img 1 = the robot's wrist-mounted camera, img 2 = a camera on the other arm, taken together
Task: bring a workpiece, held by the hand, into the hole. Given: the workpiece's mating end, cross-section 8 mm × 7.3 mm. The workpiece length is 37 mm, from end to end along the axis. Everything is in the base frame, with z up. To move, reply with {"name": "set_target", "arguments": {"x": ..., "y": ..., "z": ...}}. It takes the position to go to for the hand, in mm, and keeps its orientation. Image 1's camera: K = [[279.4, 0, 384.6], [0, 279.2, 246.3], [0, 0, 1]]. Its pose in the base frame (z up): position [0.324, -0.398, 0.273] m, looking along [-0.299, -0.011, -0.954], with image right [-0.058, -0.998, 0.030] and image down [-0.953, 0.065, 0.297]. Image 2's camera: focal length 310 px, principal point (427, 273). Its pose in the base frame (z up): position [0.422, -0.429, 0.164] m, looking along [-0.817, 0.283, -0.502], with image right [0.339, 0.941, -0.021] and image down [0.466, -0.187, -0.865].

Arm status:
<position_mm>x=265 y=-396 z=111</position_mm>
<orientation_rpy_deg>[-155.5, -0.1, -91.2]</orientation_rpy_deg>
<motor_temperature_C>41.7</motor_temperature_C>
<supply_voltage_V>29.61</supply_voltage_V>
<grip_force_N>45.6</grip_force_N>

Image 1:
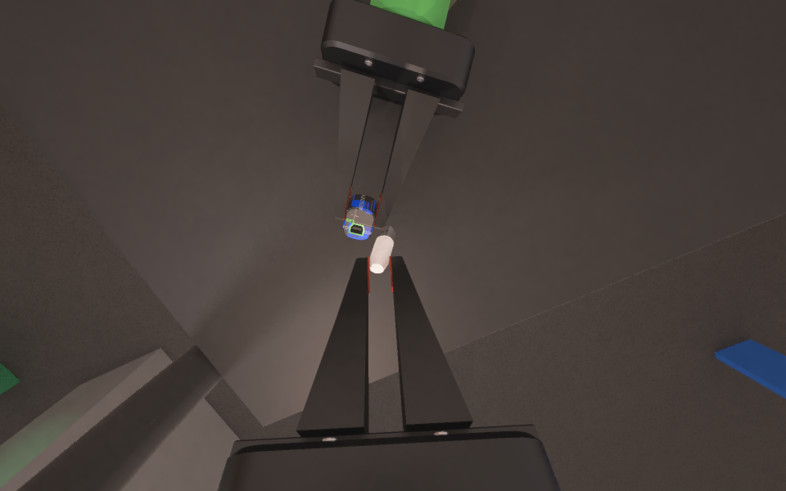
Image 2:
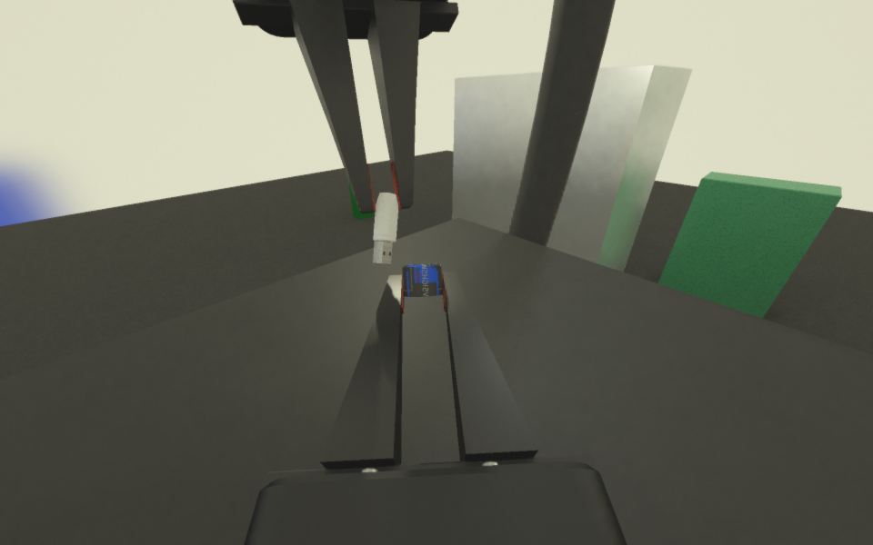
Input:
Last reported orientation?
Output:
[-155.5, -0.1, -91.2]

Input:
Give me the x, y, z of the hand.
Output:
x=265 y=-396 z=111
